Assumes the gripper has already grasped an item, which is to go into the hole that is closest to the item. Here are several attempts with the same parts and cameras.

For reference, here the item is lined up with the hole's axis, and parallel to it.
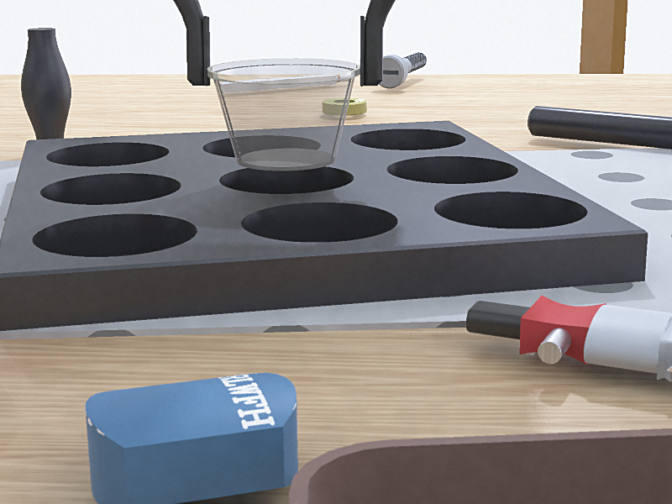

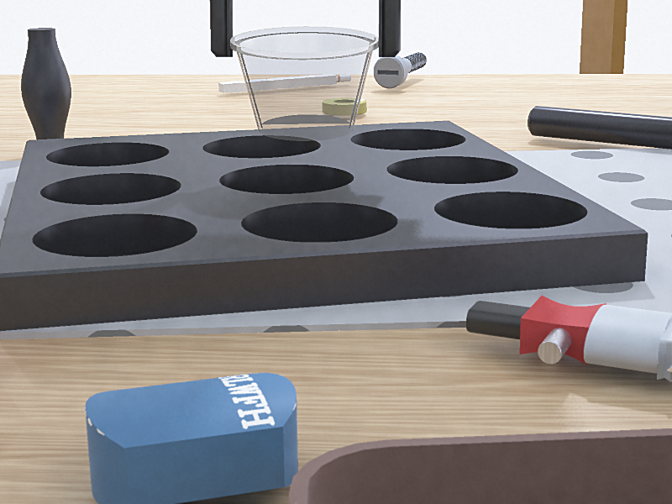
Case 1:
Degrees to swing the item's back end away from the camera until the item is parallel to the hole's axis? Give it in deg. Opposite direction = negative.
5
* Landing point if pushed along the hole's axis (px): (306, 167)
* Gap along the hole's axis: 13.5 mm

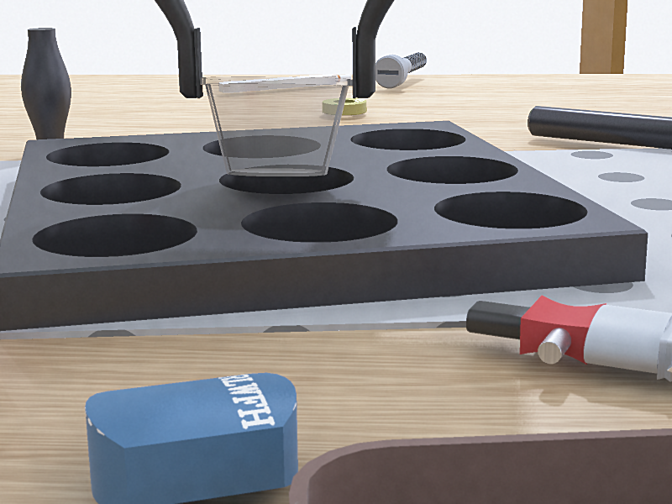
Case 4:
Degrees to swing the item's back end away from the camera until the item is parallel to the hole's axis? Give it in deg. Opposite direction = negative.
-9
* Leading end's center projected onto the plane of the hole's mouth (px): (277, 182)
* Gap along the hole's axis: 2.8 mm

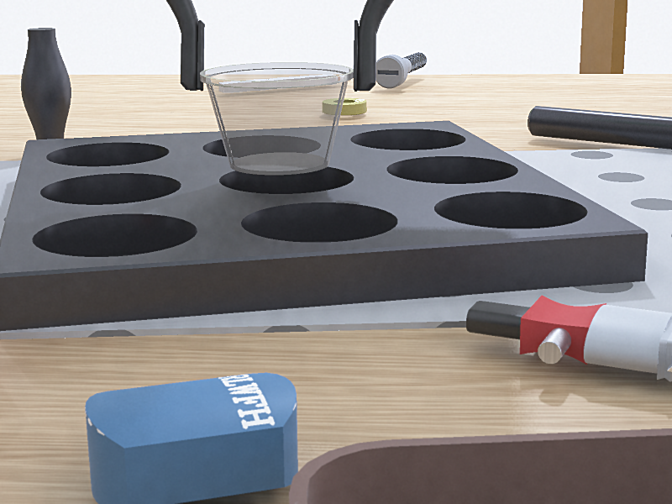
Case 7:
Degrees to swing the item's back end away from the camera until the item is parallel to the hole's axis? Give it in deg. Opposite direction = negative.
0
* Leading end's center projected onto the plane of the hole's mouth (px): (280, 179)
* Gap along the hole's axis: 4.9 mm

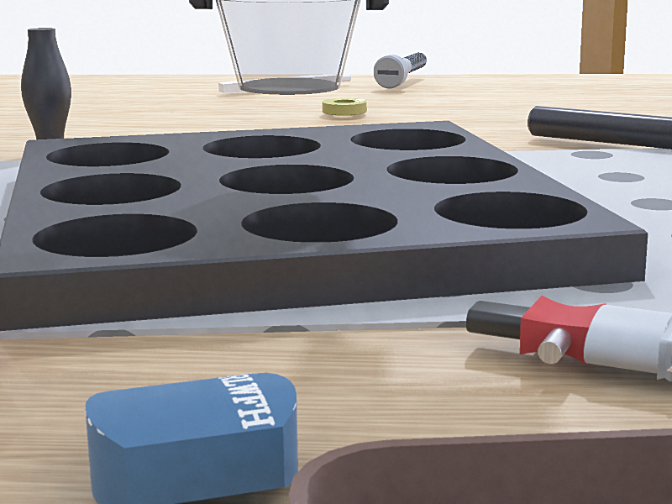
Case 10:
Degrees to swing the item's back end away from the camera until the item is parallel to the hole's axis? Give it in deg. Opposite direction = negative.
0
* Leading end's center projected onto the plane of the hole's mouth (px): (291, 179)
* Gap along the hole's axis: 30.1 mm
